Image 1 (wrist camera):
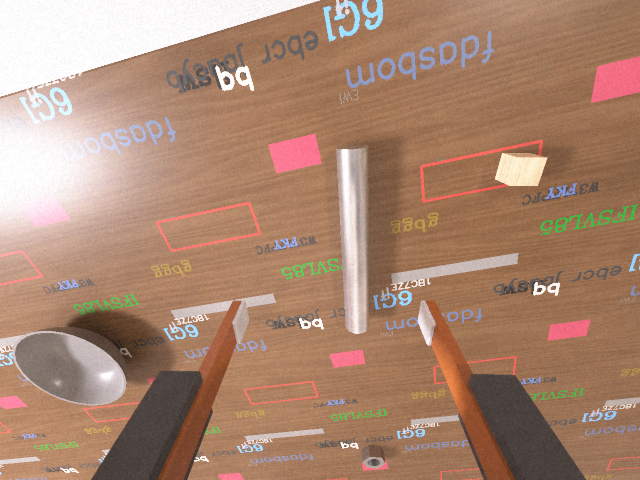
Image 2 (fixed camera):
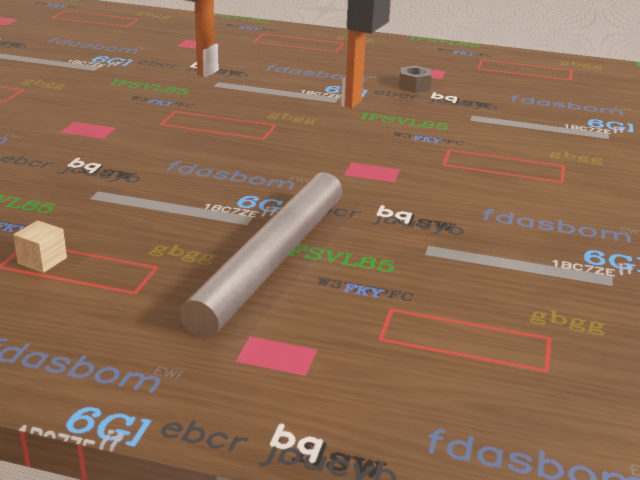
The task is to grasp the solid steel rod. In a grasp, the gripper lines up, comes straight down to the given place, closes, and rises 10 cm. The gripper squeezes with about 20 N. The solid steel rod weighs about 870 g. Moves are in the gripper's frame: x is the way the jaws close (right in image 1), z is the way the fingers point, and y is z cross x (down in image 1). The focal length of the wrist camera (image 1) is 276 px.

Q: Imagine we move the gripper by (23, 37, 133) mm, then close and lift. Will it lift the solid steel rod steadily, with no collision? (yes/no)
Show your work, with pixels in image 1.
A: Open fingertips: (310, 250) and (398, 249)
Their height above the table: 11 mm
Way in: clear.
The fingers overlap it by 16 mm from their tips.
Width at the pads: 26 mm
Once gripped, the pads press on it head-on.
Weight: about 870 g
Center of mass: (355, 250), 1 mm horizontally from the middle of where it's gripped
The pads can hold that.
Answer: yes

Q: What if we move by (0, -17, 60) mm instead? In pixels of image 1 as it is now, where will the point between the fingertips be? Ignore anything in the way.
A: (331, 231)

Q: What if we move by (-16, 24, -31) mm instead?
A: (297, 396)

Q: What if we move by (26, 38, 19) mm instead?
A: (373, 336)

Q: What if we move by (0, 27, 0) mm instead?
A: (332, 348)
